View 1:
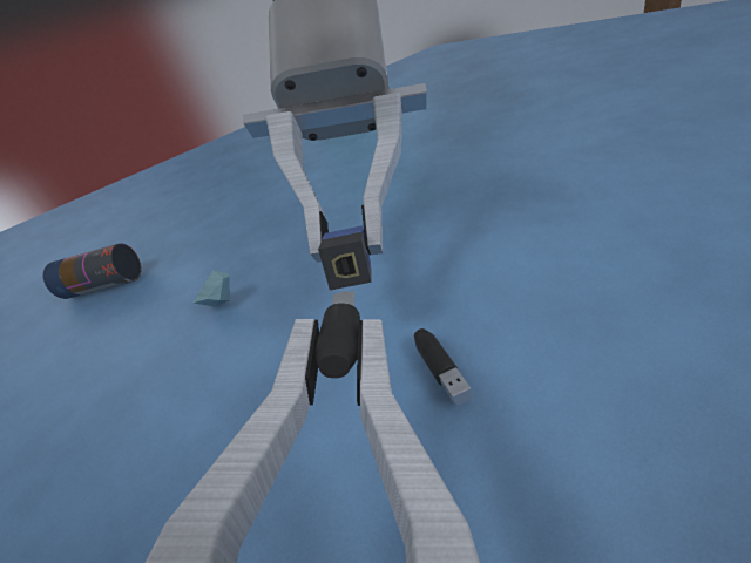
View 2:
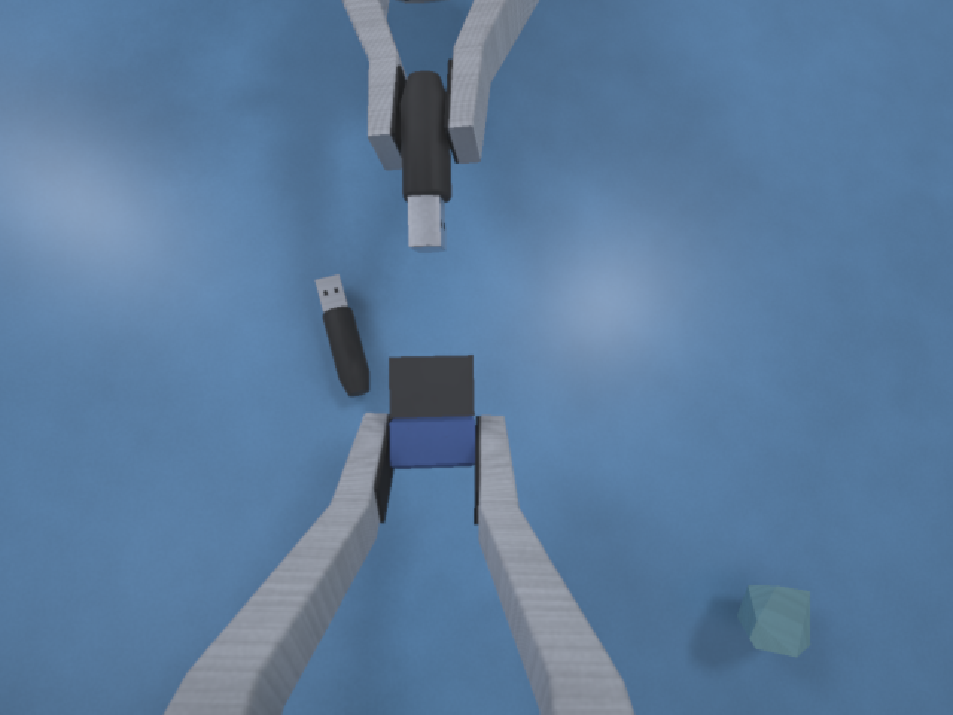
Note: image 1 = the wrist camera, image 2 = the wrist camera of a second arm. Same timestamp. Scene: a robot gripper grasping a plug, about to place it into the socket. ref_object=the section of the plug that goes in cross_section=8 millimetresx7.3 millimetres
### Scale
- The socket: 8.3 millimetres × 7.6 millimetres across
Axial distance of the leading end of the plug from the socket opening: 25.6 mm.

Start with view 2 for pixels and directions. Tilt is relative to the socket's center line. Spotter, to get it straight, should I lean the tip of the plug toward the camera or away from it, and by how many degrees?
Toward the camera, 2°
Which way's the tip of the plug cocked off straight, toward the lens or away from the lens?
Away
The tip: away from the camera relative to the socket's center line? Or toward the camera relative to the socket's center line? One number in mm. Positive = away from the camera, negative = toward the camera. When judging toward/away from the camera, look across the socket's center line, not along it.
+3.6
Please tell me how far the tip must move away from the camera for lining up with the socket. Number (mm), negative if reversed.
-3.6
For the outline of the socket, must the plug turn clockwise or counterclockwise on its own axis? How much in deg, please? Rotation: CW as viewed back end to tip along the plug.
counterclockwise, 13°
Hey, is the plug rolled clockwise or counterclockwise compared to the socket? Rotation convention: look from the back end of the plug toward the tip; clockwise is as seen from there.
clockwise
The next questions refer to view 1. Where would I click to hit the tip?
[344, 301]
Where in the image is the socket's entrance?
[345, 266]
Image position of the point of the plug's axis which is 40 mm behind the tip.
[334, 366]
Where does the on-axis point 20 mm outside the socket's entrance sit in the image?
[341, 286]
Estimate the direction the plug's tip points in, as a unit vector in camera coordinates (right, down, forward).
[-0.01, -0.37, 0.93]
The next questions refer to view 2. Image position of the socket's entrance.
[432, 356]
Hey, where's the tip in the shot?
[428, 249]
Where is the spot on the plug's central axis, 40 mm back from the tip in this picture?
[424, 80]
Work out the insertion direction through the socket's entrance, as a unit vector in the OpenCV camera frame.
[0.02, 1.00, -0.01]
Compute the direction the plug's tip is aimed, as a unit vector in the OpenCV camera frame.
[0.02, 1.00, 0.02]
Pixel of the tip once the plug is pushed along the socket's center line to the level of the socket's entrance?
[431, 356]
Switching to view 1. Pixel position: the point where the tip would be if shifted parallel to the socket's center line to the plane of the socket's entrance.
[348, 273]
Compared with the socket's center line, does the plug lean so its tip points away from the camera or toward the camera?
away
